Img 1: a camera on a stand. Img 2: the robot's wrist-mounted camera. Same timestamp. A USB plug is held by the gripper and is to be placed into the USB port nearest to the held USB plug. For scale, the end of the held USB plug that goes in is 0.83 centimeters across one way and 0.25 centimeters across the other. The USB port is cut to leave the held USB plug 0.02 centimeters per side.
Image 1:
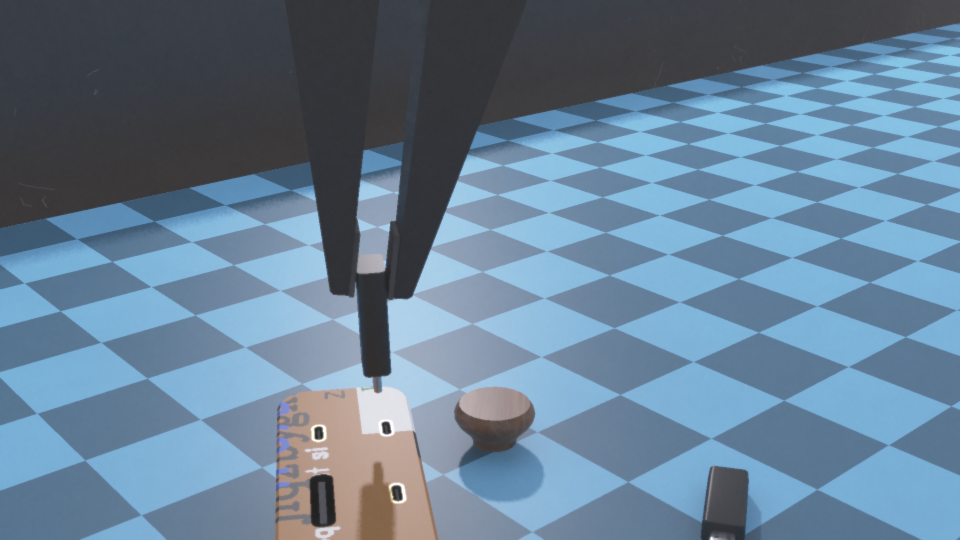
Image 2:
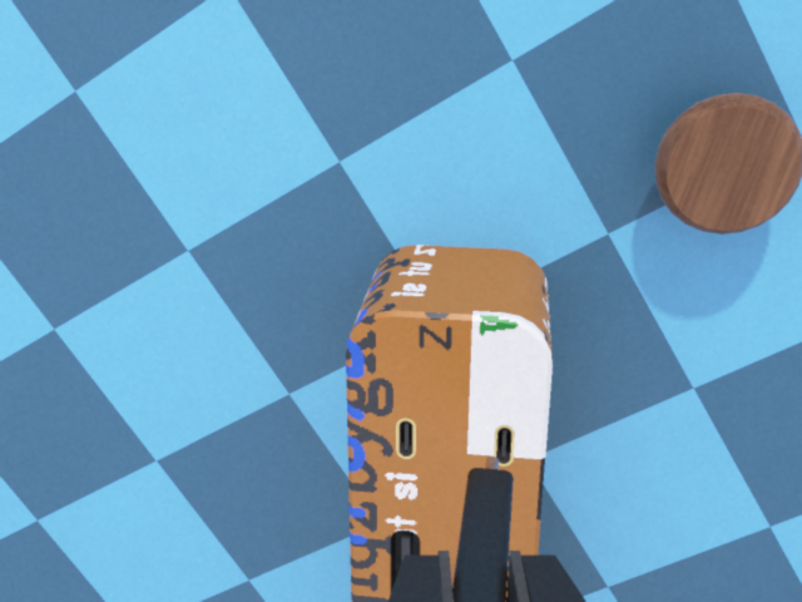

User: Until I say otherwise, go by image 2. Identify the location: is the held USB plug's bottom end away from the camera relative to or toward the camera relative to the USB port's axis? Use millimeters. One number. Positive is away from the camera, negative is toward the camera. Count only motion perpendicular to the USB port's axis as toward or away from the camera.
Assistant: -2.0
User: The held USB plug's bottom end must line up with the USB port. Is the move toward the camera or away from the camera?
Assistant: Away
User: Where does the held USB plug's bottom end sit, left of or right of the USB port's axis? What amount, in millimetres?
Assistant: 2.1 mm left
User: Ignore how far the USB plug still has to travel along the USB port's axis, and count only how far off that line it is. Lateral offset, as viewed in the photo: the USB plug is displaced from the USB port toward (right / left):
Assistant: Left
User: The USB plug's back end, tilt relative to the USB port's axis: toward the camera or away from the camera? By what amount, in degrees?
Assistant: 3 degrees away
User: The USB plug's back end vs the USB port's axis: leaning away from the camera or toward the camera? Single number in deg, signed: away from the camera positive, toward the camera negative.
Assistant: 3
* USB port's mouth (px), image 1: [386, 427]
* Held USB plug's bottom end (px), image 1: [377, 386]
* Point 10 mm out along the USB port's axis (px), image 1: [385, 398]
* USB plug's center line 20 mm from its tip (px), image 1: [373, 328]
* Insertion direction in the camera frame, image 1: [0.00, 0.93, 0.37]
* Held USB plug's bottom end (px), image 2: [492, 473]
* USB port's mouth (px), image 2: [504, 445]
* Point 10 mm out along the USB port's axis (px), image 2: [503, 473]
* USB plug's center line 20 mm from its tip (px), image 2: [485, 543]
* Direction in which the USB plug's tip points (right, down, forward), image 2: [0.16, -0.44, 0.89]
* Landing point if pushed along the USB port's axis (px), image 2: [494, 436]
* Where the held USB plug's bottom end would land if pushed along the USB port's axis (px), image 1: [378, 425]
